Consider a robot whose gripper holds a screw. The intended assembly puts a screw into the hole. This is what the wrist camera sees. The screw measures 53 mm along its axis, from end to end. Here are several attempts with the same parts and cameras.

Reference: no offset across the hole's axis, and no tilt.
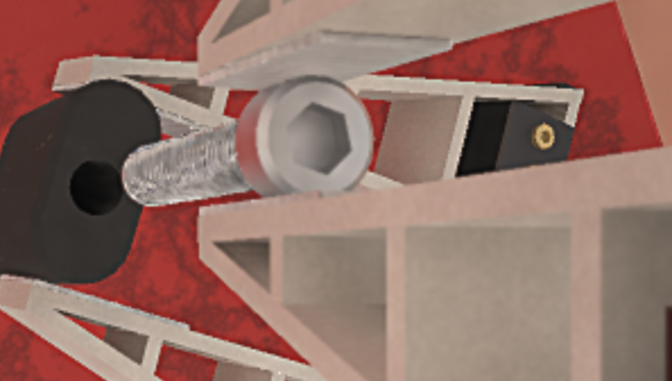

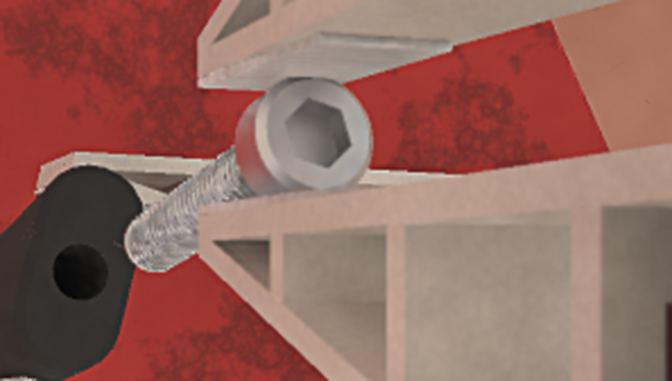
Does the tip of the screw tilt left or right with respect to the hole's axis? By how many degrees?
0°

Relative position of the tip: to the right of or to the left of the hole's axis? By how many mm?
Right, 4 mm

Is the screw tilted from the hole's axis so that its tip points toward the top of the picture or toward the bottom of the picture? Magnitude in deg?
0°
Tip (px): (152, 243)
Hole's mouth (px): (80, 272)
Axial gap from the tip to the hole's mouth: 22 mm

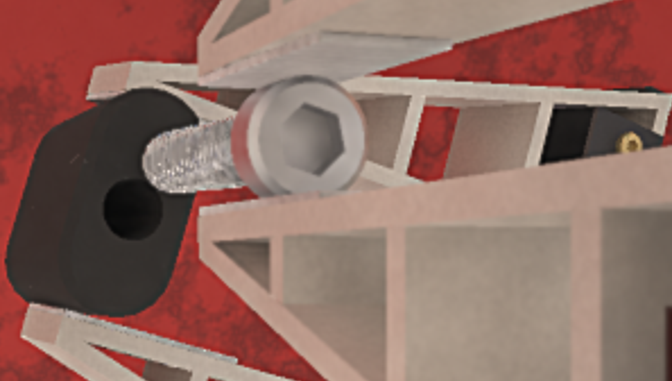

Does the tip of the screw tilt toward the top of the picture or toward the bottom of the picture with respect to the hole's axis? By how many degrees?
Up, 2°

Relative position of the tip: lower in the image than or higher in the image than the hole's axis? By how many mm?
Higher, 5 mm

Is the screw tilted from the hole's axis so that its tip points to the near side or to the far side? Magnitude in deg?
Far side, 2°
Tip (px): (171, 162)
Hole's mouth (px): (133, 209)
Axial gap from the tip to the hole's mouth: 2 mm

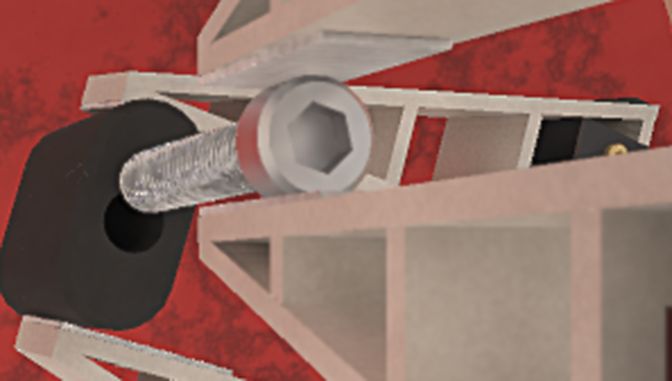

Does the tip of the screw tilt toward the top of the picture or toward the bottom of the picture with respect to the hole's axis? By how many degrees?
Down, 1°

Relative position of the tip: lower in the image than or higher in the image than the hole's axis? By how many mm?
Higher, 5 mm

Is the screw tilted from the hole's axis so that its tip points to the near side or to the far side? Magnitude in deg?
Near side, 1°
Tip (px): (147, 182)
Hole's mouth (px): (133, 221)
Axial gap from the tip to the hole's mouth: 0 mm

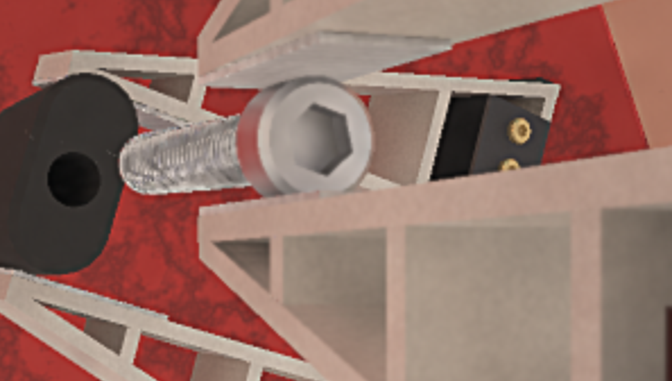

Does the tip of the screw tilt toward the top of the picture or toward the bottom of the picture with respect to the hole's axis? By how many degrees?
Up, 2°

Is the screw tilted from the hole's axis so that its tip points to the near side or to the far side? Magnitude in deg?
0°
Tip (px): (146, 164)
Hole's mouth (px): (74, 179)
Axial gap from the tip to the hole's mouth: 30 mm
